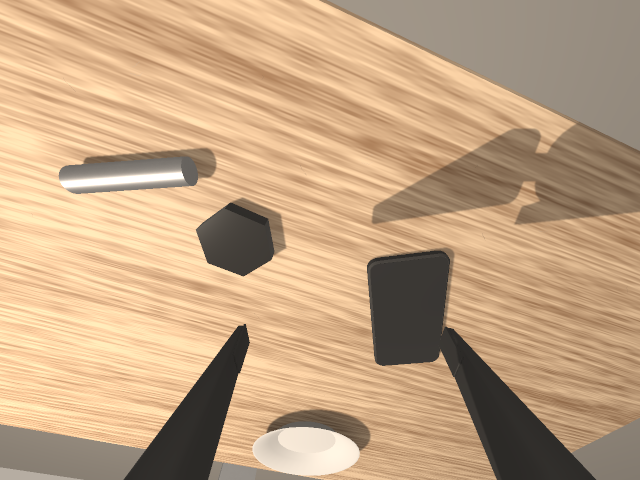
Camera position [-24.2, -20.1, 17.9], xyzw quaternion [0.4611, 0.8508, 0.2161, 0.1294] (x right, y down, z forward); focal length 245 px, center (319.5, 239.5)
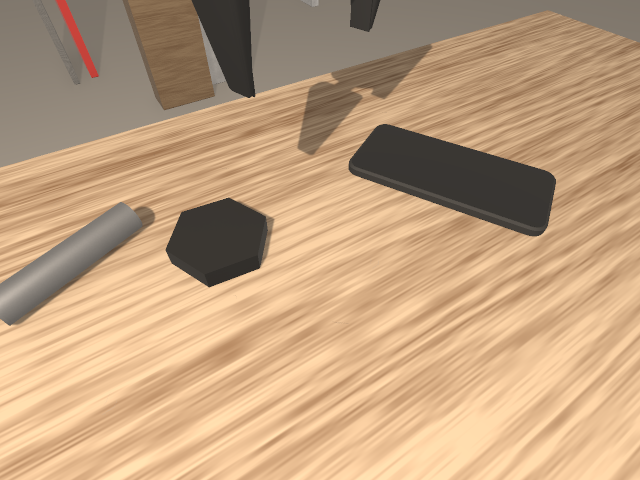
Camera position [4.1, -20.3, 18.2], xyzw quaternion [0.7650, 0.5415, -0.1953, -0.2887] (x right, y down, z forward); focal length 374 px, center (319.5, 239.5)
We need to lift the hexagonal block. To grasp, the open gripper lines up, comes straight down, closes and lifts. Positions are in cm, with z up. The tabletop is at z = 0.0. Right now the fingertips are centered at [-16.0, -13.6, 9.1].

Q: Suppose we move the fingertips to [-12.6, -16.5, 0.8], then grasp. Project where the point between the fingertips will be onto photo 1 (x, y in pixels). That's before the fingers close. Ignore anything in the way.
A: [285, 261]

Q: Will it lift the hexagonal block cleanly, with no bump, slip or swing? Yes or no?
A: No

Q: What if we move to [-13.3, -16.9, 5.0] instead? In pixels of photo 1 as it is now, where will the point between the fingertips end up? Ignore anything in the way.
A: [277, 287]

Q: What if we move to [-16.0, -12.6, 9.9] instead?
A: [360, 354]
